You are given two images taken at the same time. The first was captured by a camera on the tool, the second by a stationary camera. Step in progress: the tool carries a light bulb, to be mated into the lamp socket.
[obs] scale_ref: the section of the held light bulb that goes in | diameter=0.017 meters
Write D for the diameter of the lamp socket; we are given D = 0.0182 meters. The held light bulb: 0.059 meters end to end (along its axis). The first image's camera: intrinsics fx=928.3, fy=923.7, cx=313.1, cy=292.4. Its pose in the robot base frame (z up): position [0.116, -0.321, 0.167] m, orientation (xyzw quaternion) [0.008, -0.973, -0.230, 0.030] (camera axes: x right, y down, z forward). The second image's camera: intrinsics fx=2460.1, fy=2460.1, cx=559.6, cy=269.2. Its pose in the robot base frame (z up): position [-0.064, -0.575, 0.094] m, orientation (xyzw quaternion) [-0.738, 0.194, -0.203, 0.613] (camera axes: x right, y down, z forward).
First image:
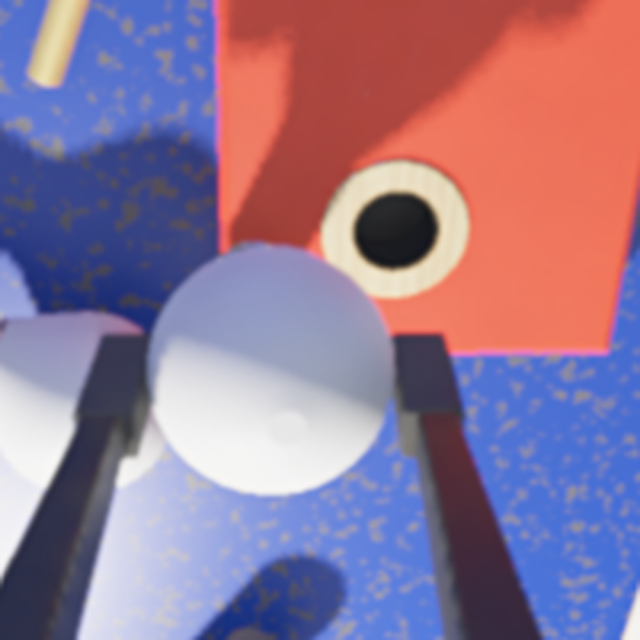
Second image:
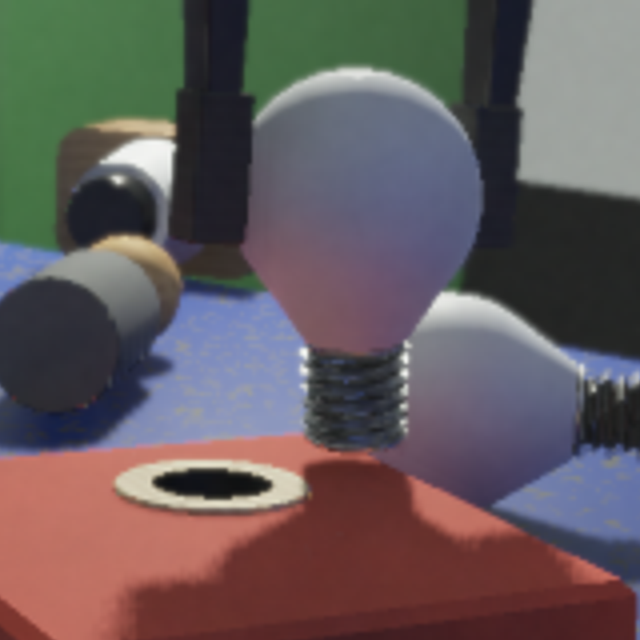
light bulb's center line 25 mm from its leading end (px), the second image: (355, 285)
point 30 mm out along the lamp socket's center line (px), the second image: (220, 285)
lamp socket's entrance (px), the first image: (395, 231)

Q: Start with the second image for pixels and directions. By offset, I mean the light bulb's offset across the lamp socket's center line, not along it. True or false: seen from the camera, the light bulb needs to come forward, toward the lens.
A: True

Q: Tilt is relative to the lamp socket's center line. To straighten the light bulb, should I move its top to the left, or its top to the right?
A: Top to the right

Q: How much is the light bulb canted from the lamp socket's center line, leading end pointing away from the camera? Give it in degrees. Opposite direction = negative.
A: +7

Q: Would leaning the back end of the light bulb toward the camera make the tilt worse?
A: Yes
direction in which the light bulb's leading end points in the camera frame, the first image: [-0.15, -0.37, 0.92]
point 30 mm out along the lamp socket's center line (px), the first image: (419, 300)
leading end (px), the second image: (354, 436)
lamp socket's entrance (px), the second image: (212, 483)
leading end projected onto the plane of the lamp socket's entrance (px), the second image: (353, 453)
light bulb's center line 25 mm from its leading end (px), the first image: (263, 331)
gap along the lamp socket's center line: 2.8 mm

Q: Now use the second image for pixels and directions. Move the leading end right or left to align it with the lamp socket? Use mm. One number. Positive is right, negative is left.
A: -21.3

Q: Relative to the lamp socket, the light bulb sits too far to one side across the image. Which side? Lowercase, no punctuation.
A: right
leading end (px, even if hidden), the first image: (250, 280)
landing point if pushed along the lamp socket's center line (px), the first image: (250, 274)
